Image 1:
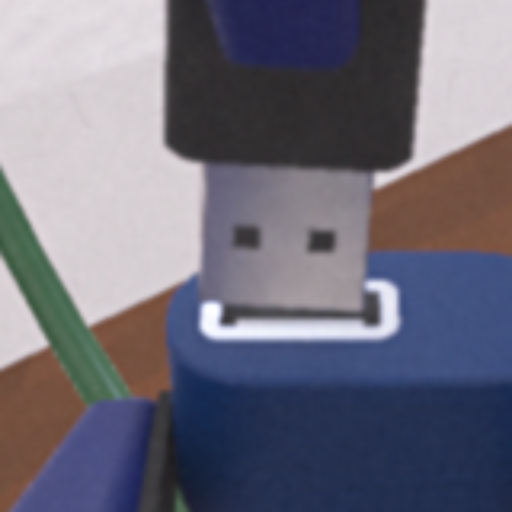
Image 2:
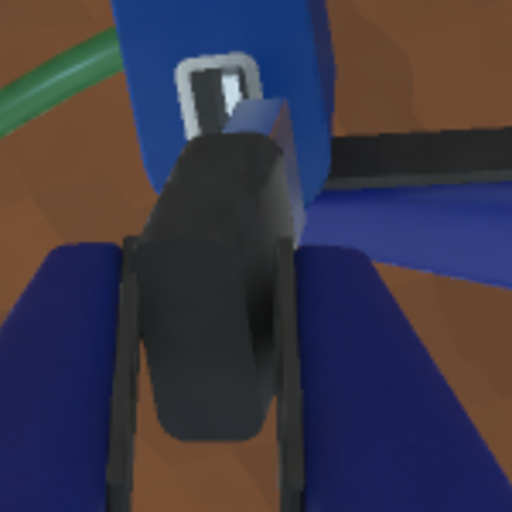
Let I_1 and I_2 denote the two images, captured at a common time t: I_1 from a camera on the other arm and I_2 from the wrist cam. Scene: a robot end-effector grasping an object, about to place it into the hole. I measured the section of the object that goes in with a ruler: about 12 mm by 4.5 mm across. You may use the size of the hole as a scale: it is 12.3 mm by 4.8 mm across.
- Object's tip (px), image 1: [281, 294]
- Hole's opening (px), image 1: [300, 309]
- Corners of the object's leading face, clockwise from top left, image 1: [201, 274], [364, 283], [364, 313], [197, 304]
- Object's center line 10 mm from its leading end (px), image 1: [287, 170]
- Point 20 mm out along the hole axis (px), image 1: [292, 78]
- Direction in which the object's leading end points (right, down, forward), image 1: [-0.06, 0.86, 0.50]
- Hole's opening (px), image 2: [226, 130]
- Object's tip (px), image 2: [271, 161]
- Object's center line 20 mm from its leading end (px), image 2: [224, 275]
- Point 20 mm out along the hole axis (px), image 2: [208, 251]
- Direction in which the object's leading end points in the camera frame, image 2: [0.22, -0.42, 0.88]
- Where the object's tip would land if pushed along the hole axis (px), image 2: [274, 136]
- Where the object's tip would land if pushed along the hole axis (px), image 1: [283, 342]
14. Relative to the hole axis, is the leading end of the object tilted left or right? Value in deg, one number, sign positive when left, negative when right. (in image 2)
-7
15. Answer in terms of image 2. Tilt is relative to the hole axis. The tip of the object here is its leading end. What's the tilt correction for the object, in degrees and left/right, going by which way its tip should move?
7° left
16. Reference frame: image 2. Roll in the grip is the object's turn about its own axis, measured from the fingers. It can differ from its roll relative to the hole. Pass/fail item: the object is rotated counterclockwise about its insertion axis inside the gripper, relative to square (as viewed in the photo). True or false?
True
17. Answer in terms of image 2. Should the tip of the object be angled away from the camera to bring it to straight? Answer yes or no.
no
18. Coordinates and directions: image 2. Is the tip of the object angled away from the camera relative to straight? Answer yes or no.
yes
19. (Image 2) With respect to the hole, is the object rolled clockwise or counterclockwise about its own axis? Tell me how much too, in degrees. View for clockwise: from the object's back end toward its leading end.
0 deg
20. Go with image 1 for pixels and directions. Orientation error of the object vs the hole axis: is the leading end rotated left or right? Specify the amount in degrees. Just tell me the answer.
Left, 4 deg
